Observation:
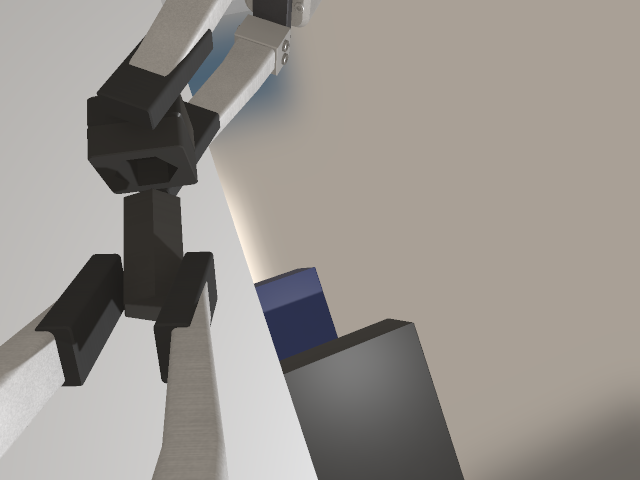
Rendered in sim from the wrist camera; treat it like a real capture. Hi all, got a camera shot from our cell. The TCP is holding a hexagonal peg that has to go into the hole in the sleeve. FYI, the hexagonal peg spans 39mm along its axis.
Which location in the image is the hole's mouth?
(146, 172)
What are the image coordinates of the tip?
(152, 205)
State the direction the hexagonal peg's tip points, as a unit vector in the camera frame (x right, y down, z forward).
[-0.16, -0.87, 0.47]
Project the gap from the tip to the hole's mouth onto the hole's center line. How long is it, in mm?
8.9 mm
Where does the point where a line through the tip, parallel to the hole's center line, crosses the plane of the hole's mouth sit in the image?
(151, 182)
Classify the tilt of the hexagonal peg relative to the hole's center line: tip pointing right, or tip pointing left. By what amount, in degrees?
1.4° right
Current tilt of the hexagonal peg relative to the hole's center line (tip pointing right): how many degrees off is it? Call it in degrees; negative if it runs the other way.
1.4
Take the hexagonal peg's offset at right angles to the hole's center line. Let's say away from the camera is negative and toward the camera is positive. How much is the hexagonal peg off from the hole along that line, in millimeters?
-7.5 mm
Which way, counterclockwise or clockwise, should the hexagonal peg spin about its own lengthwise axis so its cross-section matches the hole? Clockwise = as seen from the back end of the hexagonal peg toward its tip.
clockwise
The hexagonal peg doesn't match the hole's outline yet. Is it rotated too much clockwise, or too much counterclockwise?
It's rotated too much counterclockwise.
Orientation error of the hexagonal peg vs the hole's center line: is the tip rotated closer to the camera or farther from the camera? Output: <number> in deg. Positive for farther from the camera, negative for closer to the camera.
7.6
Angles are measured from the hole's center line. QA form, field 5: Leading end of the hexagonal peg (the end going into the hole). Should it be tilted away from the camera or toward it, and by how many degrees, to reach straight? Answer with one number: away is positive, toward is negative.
-7.6°
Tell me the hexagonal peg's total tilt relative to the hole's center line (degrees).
7.8
